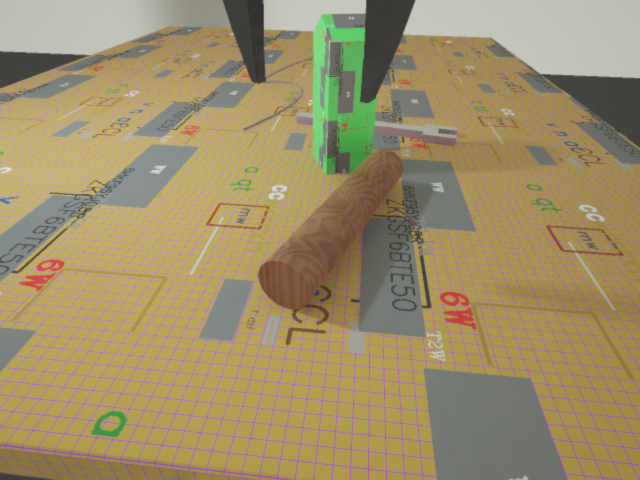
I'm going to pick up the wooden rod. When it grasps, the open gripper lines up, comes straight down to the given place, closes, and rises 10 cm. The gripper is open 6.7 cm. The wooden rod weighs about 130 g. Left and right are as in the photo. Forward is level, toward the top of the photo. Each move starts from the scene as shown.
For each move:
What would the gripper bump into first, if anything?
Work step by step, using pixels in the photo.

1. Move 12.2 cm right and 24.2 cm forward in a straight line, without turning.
Path of the gripper's tip: (309, 91) to (429, 29)
Height above the table: 12.6 cm to 12.6 cm
After 15.0 cm, a finger hits the carton at (352, 41).
Answer: The carton

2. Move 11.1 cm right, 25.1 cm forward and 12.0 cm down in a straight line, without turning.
Path of the gripper's tip: (309, 91) to (403, 135)
Height above the table: 12.6 cm to 0.6 cm
After 14.2 cm, a finger hits the carton at (330, 42).
Answer: The carton

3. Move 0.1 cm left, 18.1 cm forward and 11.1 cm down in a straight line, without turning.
Path of the gripper's tip: (309, 91) to (312, 149)
Height above the table: 12.6 cm to 1.5 cm
After 15.0 cm, the body of the gripper hits the carton at (329, 60).
Answer: The carton
